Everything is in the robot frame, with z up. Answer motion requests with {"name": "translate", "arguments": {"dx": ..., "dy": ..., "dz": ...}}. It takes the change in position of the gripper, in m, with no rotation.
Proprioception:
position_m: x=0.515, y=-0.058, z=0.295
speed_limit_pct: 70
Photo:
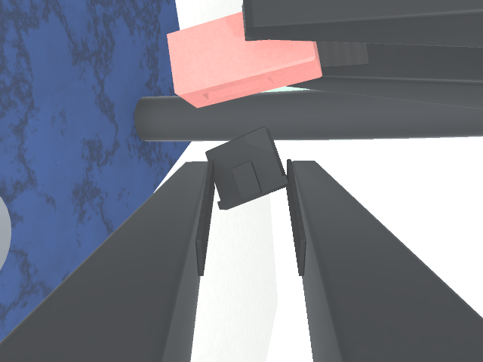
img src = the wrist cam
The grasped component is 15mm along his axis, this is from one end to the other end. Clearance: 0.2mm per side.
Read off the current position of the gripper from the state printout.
x=0.515, y=-0.058, z=0.295
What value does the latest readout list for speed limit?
70%
